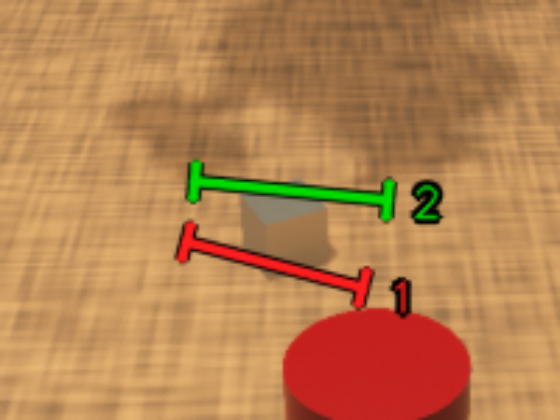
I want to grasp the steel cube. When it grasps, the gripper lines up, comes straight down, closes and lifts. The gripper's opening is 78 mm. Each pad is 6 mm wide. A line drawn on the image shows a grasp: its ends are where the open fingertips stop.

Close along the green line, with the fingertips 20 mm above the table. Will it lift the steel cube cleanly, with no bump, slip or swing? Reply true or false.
false
